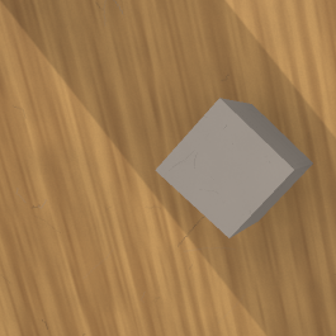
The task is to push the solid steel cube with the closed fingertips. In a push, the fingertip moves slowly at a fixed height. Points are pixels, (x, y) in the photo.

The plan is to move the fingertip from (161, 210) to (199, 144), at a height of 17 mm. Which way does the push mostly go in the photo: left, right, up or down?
up

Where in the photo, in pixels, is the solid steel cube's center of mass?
(241, 166)

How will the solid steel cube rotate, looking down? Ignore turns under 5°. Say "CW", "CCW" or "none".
CW
